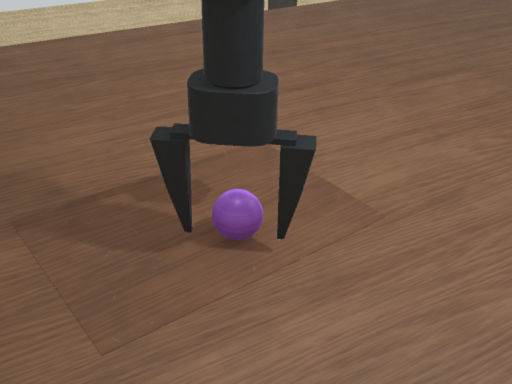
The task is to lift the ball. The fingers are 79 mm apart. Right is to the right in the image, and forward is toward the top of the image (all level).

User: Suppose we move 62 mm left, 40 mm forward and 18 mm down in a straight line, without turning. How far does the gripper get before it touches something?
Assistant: About 21 mm
